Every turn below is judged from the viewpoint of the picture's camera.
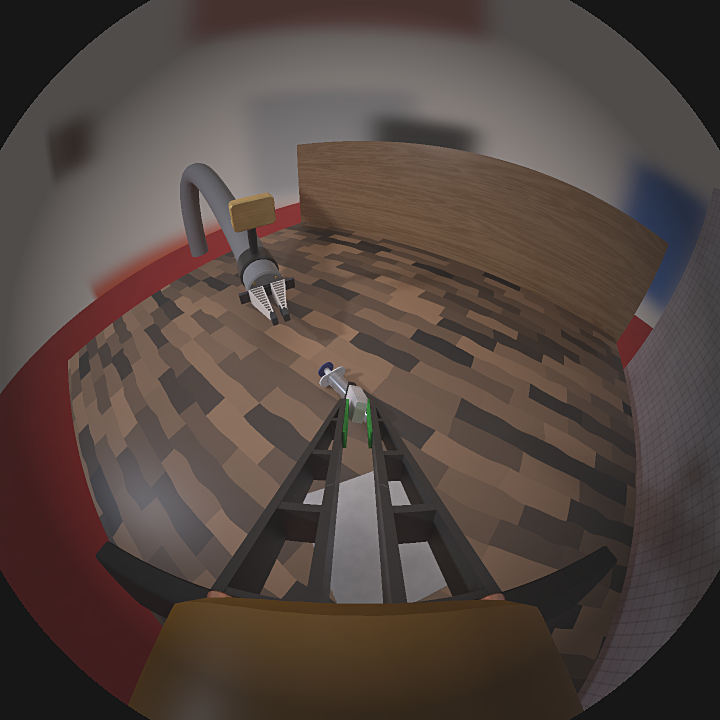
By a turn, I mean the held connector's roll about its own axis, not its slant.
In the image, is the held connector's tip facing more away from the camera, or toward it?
away
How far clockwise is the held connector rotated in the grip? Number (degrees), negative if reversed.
14
